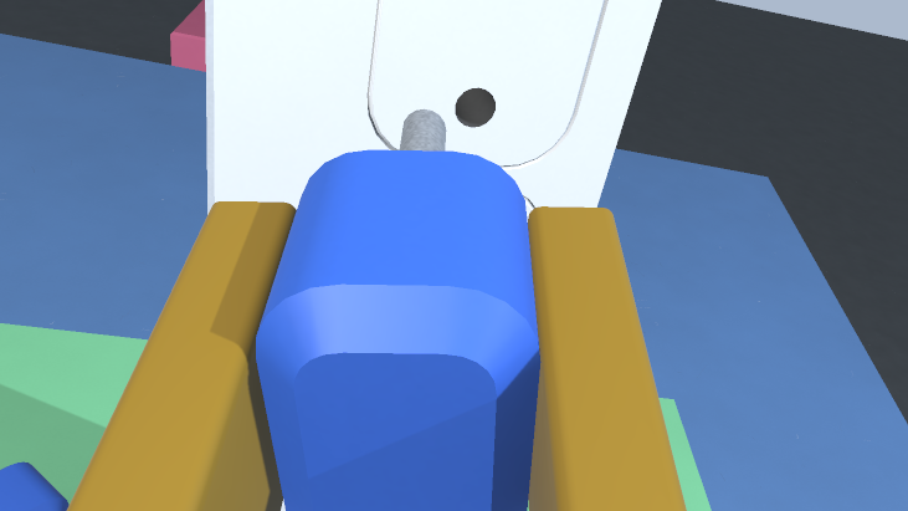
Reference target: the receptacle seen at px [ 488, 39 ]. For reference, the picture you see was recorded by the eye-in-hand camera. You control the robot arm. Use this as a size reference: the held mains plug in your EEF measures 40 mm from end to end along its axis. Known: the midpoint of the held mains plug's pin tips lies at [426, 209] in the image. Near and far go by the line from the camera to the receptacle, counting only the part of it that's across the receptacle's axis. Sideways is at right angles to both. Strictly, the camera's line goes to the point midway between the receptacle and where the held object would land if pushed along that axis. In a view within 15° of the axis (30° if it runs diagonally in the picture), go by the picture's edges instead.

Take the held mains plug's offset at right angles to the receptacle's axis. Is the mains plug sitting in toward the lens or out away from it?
out
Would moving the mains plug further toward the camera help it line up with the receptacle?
Yes
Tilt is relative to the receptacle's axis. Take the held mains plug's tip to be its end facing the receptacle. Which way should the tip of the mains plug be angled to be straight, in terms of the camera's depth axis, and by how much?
Toward the camera, 5°
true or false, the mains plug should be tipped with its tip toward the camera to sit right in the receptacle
true
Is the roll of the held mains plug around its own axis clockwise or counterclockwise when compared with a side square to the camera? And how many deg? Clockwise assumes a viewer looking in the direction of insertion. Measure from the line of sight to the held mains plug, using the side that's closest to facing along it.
Counterclockwise, 5 degrees
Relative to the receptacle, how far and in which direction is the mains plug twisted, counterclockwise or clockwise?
It's twisted 10° counterclockwise.
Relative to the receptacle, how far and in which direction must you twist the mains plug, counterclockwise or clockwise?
Twist it 10° clockwise.
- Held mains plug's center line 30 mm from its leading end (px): [409, 401]
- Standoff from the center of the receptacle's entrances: 28.3 mm
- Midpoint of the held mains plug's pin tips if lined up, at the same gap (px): [546, 137]
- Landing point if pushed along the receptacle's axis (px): [393, 99]
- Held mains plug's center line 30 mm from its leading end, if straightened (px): [484, 400]
